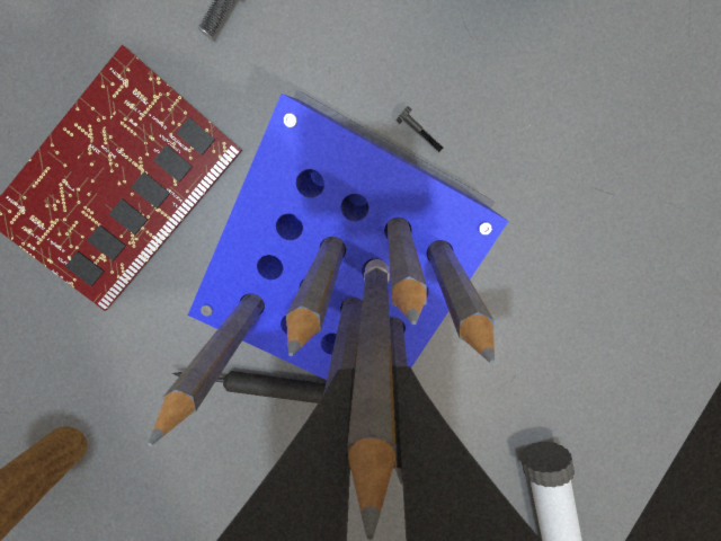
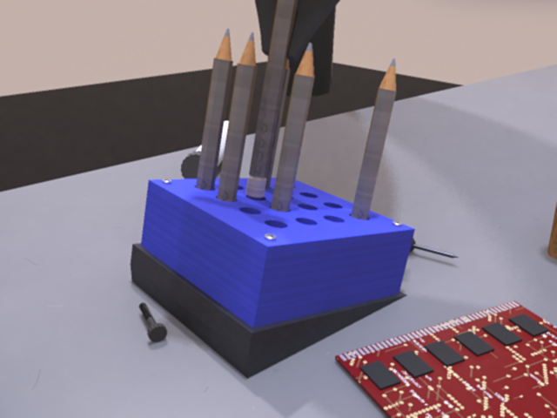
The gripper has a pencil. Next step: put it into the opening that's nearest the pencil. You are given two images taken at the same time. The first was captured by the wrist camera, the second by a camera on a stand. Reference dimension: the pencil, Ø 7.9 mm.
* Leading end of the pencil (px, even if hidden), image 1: (376, 269)
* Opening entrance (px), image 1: (374, 271)
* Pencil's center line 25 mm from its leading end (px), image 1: (376, 299)
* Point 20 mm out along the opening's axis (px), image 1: (373, 294)
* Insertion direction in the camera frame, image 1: [0.03, -0.33, 0.94]
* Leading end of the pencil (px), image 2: (254, 196)
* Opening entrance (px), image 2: (256, 197)
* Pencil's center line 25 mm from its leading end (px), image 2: (264, 139)
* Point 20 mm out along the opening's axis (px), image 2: (264, 151)
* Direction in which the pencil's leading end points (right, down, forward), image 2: [-0.17, 0.95, 0.26]
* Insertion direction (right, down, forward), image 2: [-0.17, 0.95, 0.26]
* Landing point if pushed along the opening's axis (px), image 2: (254, 197)
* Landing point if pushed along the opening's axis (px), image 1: (376, 269)
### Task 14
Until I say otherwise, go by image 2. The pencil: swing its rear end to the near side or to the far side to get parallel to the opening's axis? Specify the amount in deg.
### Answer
0°
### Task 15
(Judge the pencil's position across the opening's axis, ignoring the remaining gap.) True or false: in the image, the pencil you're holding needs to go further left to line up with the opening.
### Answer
False
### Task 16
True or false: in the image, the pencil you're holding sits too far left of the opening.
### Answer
True
